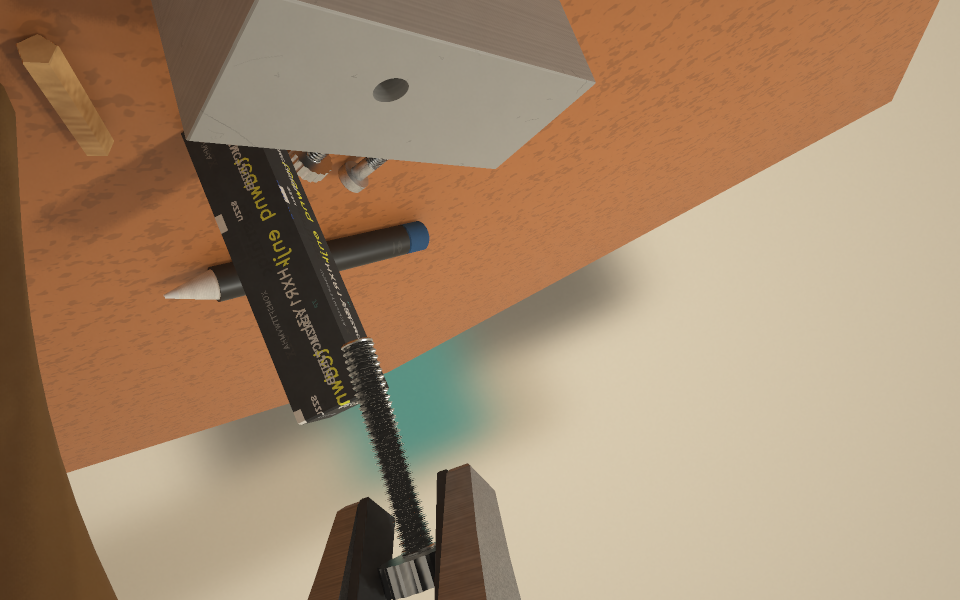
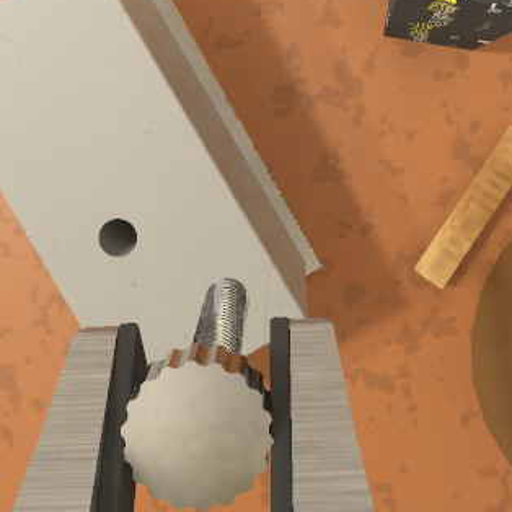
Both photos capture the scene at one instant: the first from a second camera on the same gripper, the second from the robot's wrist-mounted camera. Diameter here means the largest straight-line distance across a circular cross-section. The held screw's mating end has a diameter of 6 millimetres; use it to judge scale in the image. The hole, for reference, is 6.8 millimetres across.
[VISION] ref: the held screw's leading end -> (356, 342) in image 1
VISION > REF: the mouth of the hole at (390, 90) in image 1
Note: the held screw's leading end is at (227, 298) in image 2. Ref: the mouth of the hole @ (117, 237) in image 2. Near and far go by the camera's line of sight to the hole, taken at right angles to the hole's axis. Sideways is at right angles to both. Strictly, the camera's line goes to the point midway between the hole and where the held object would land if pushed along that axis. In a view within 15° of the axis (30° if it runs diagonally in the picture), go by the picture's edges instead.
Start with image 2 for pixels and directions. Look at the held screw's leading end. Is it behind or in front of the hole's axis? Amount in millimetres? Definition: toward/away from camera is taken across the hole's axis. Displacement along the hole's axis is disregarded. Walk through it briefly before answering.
Image 2: tip at (227, 298), hole at (117, 237)
Image 1: tip at (356, 342), hole at (390, 90)
Let g be the gap along the axis, d the offset away from image 2's camera, and s the offset to the right in image 2
s ≈ 19.2 mm
In image 2 it looks -1.7 mm out along the axis: 0.29 g + 0.94 d - 0.17 s = -1.7
In image 1 it looks 38.3 mm out along the axis: 0.83 g - 0.55 d - 0.08 s = 38.3
Solving: g = 40.8 mm, d = -10.9 mm
Final answer: In front, 10.9 mm
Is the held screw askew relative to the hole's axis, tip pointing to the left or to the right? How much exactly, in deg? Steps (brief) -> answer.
Tip at (227, 298)
30 mm back along its center line: (208, 386)
If it were straight, that would be at (208, 386)
The difference has a component of 0.0 px to the right
At about 9.41 px/mm, that's 0.0 / 9.41 = 0.0 mm
Its rear end leans asin(0.0 / 30) = 0° that way
Final answer: 0 degrees
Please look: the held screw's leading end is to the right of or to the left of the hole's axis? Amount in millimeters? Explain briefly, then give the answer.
Tip at (227, 298), hole at (117, 237)
Gap along the axis ≈ 40.8 mm
Pushed straight in, it lands at (243, 227)
Its miss has a component of 108.7 px to the right
Scale that way ≈ 5.66 px/mm
Offset = 108.7 / 5.66 = 19.2 mm
Final answer: Right, 19.2 mm
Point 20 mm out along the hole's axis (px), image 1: (424, 185)
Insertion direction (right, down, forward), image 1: [-0.33, -0.92, 0.23]
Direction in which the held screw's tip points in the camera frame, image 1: [-0.33, -0.92, 0.23]
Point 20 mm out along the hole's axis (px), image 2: (95, 269)
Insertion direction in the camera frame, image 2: [-0.02, -0.03, 1.00]
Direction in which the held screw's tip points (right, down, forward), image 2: [-0.02, -0.03, 1.00]
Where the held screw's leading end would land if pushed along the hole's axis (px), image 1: (298, 147)
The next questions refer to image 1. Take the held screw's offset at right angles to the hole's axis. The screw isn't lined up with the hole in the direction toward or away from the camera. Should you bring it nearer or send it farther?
Nearer
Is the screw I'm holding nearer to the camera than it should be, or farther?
It's farther than it should be.
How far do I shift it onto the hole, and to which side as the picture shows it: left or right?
19.8 mm to the right
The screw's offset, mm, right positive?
-19.8 mm
